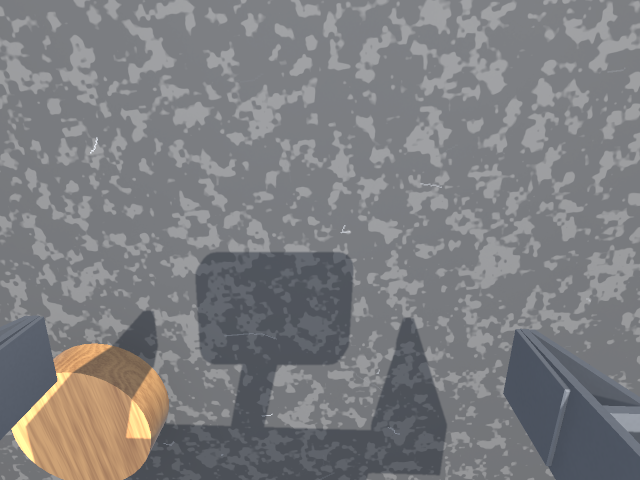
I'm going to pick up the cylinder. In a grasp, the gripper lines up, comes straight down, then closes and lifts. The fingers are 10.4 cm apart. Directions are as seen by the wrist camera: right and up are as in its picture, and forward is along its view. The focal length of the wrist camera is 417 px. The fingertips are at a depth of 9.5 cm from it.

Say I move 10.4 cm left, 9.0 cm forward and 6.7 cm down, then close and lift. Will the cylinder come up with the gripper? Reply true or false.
true

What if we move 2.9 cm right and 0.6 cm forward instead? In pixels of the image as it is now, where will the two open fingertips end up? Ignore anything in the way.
(187, 343) and (621, 355)
